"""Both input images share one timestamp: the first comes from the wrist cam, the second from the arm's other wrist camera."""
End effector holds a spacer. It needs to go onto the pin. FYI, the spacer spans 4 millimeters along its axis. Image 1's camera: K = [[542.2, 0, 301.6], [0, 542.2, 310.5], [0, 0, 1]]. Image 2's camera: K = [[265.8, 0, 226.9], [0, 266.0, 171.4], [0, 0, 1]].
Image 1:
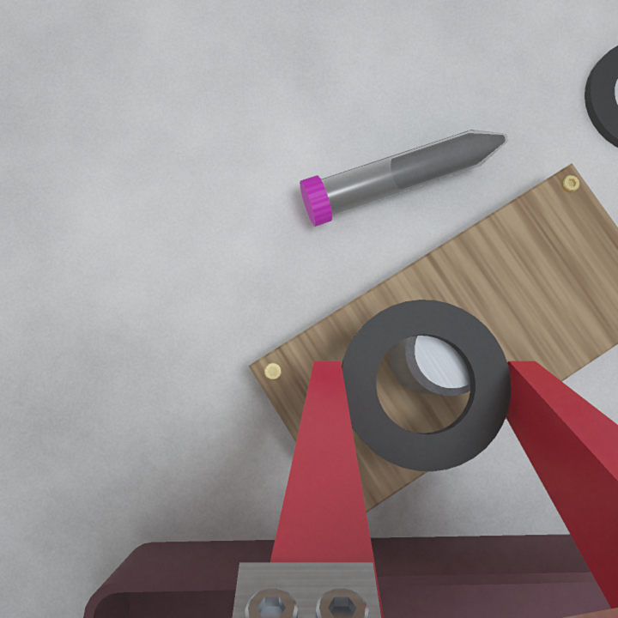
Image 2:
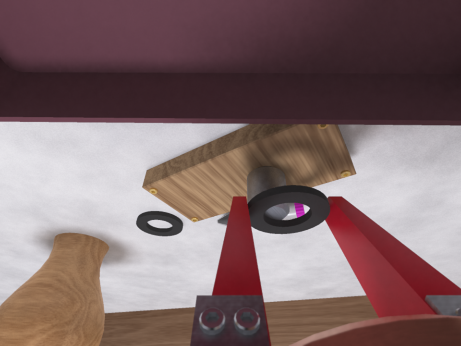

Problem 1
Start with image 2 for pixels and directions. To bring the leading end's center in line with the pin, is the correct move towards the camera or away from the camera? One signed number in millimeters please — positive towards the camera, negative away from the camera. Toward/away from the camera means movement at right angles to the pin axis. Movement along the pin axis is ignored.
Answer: -6.6

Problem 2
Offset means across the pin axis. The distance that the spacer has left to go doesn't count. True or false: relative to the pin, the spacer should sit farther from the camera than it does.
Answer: True

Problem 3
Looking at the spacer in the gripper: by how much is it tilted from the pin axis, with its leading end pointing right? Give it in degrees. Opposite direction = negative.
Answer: -1

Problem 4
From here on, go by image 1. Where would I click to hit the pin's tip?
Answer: (451, 351)

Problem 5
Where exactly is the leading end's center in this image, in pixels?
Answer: (422, 383)

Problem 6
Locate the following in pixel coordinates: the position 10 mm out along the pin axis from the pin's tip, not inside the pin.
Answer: (463, 348)

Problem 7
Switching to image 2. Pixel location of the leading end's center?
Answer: (286, 208)

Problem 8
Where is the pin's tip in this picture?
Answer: (268, 215)

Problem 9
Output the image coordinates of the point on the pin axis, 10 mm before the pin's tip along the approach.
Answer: (270, 232)

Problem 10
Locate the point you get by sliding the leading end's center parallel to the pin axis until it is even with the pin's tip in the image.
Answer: (285, 207)

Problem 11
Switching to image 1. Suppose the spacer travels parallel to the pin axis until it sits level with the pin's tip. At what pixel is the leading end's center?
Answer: (421, 383)

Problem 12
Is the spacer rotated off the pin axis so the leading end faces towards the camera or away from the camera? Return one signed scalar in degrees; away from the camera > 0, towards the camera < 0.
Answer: +1
